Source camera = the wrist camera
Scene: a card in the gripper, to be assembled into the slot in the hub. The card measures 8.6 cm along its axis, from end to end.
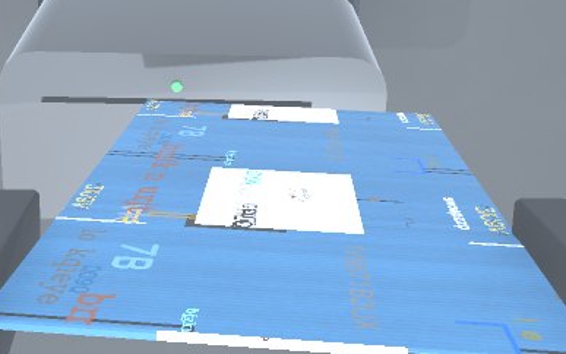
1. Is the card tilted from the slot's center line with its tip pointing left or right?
Right

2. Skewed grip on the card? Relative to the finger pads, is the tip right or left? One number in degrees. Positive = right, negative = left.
+5

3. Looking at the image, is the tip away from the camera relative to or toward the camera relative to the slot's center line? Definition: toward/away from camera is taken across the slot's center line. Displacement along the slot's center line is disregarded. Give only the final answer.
Toward

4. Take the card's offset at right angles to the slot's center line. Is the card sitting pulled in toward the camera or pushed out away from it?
Pulled in toward the camera, 2 mm.

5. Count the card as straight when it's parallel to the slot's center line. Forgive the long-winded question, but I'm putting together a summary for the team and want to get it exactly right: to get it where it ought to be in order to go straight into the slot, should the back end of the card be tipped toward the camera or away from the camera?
Away

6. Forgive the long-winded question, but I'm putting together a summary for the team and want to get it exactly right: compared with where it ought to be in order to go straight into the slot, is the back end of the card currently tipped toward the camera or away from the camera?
Toward

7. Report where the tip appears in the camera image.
(287, 109)

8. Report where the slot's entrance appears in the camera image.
(176, 101)

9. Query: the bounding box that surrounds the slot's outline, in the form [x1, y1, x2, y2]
[45, 96, 307, 107]

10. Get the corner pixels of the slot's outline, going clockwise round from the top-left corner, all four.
(45, 96), (307, 101), (306, 107), (46, 102)

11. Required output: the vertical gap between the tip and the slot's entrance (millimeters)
8 mm

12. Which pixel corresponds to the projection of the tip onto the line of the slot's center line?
(174, 120)

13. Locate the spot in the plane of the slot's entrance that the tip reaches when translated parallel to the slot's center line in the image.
(284, 90)
